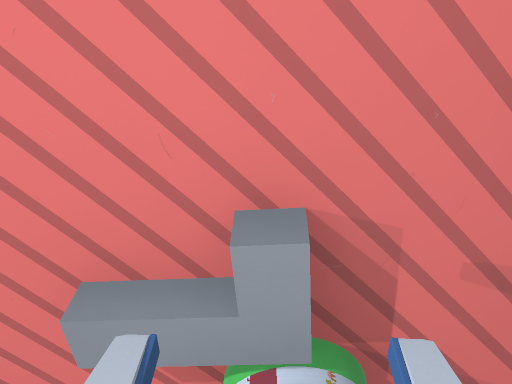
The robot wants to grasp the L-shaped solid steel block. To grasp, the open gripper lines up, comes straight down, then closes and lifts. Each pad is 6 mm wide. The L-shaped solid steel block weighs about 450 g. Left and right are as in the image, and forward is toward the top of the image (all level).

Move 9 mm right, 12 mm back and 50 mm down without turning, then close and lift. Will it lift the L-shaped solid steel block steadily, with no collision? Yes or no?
Yes

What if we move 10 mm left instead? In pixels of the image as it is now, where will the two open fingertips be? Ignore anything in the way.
(114, 341) and (342, 344)

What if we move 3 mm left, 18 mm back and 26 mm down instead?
(175, 315) and (350, 317)

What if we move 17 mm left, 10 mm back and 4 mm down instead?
(100, 356) and (309, 359)
